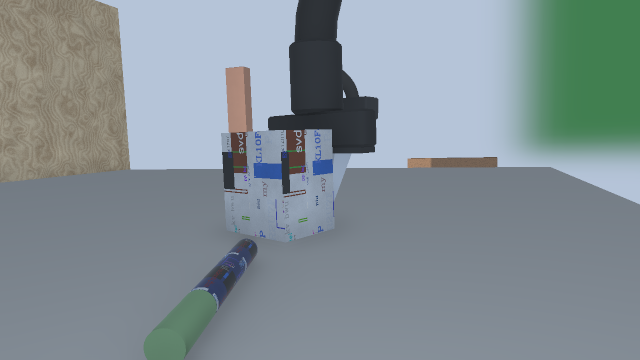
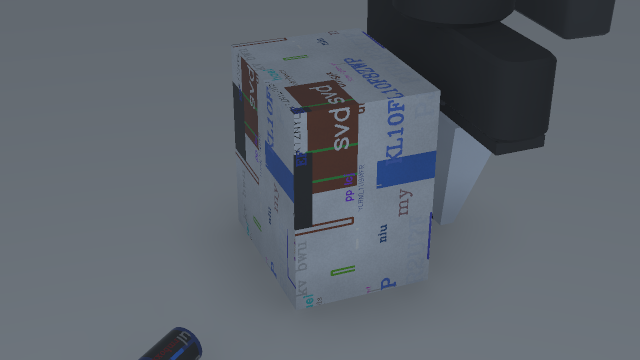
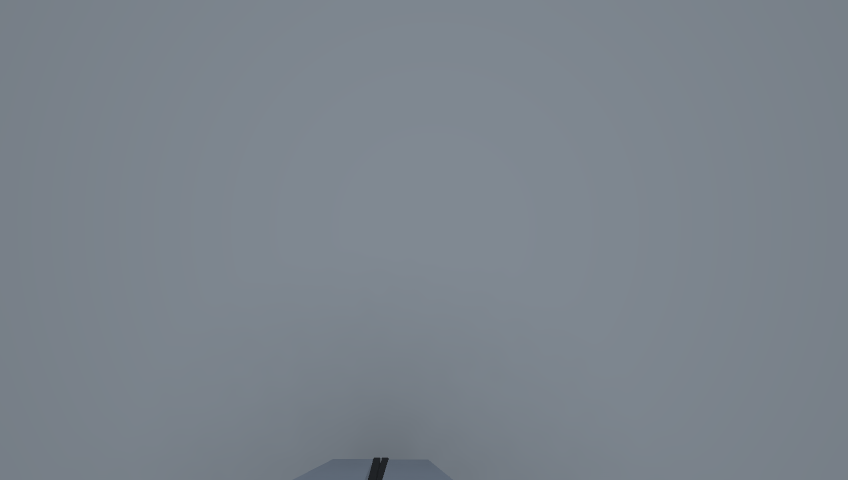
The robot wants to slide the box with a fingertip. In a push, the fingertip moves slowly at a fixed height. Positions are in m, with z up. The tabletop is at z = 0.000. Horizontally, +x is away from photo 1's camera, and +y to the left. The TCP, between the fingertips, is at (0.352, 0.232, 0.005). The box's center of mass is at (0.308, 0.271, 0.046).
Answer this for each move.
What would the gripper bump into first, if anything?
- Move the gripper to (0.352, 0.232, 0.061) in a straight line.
Nothing
